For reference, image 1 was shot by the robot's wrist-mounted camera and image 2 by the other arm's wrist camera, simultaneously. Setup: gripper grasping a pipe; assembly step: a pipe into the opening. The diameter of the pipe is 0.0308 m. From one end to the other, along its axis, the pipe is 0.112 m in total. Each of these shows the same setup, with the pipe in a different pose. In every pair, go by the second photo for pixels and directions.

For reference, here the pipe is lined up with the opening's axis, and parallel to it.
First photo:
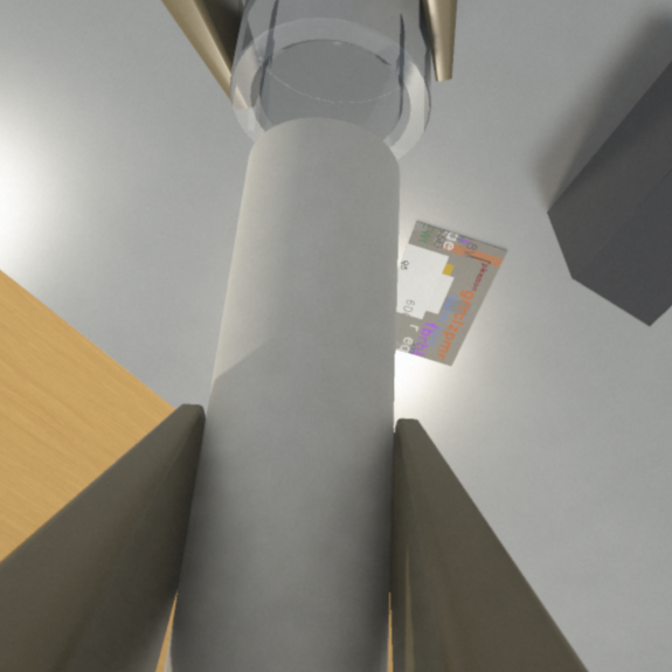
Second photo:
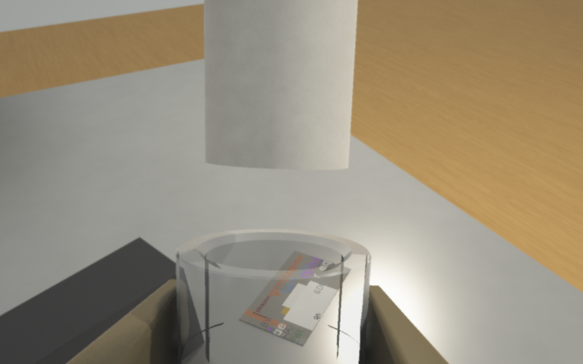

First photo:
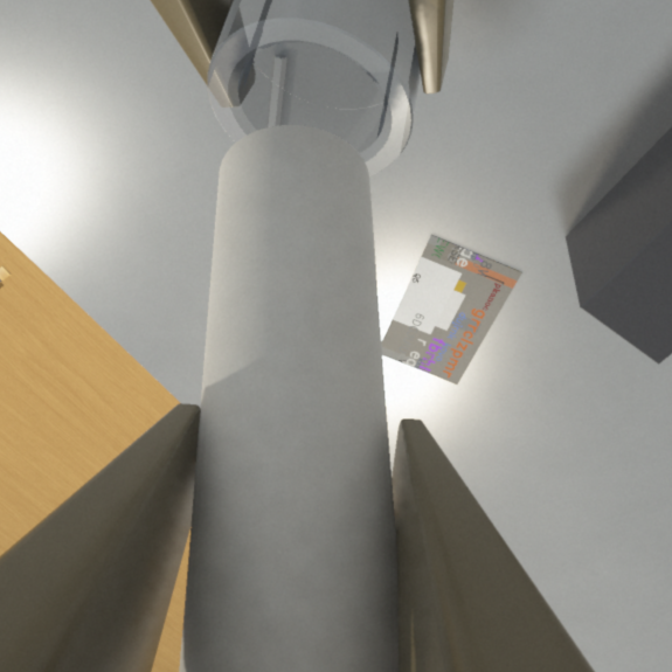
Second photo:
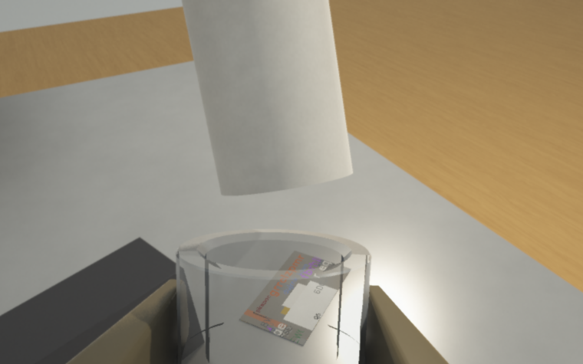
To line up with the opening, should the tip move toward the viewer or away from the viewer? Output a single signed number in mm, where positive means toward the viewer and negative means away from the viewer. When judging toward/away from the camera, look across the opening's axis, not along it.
+5
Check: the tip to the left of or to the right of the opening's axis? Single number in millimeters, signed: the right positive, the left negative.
+2
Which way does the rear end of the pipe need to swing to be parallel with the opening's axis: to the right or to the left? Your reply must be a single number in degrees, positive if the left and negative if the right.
-11
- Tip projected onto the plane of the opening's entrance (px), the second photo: (285, 242)

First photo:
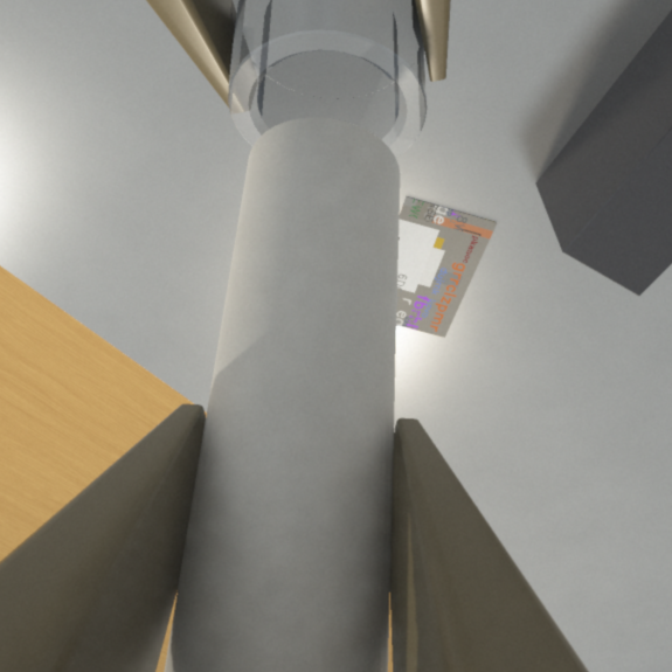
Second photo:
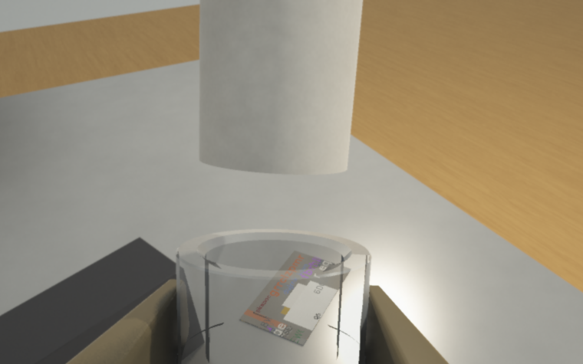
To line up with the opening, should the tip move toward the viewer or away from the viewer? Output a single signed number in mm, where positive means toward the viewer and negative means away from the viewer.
-3
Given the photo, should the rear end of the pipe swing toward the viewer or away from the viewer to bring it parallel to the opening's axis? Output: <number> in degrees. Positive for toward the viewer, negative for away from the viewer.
-4
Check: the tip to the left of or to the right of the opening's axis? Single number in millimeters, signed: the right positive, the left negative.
-1
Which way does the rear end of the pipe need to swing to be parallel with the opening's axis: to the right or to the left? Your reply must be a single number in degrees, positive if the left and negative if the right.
+1
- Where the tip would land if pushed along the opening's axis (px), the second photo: (272, 251)

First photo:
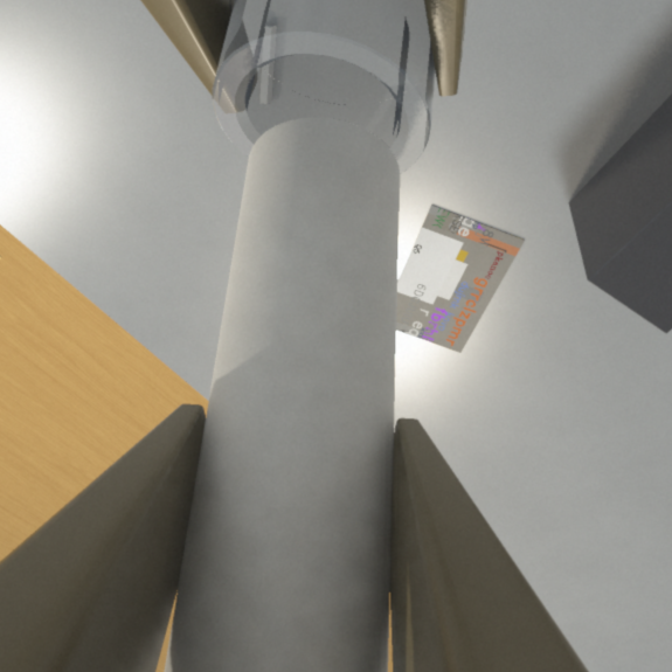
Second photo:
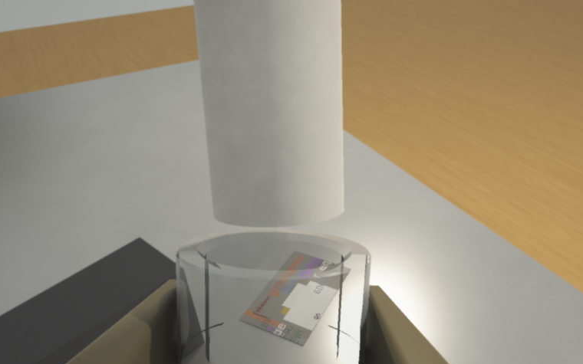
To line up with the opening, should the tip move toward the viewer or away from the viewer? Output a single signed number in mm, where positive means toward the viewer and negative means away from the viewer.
+7
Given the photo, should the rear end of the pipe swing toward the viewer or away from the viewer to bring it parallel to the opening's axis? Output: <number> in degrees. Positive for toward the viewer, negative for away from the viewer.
-3
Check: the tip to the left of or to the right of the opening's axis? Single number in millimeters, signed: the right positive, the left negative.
+1
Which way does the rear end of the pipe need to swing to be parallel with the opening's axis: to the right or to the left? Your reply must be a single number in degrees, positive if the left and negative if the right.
-4
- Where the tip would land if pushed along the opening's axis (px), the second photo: (278, 241)
